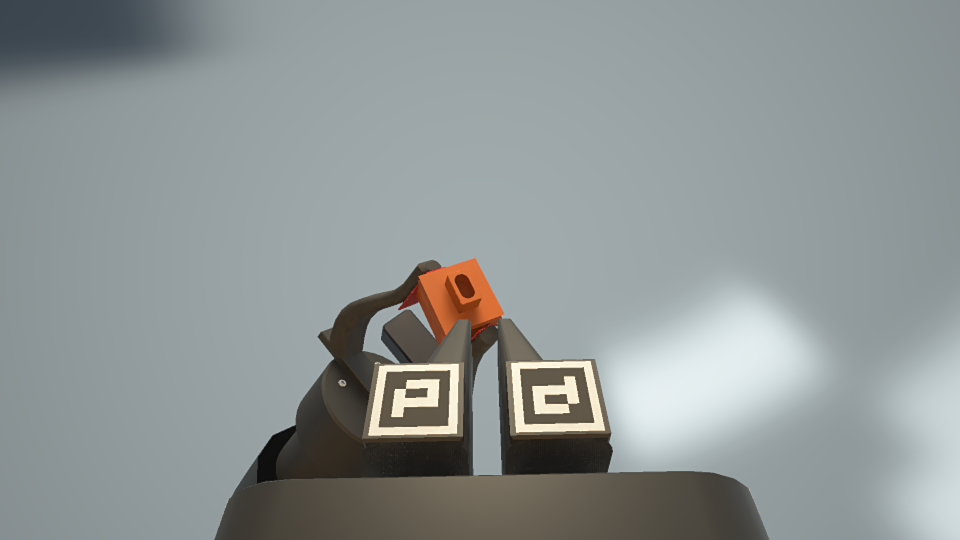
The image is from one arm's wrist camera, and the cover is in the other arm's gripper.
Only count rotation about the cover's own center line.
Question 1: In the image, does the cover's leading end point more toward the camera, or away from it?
toward
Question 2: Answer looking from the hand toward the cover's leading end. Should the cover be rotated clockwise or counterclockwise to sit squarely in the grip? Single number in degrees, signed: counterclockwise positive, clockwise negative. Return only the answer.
-16
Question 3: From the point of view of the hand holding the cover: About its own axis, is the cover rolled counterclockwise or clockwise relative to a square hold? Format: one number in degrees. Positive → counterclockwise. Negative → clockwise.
+16
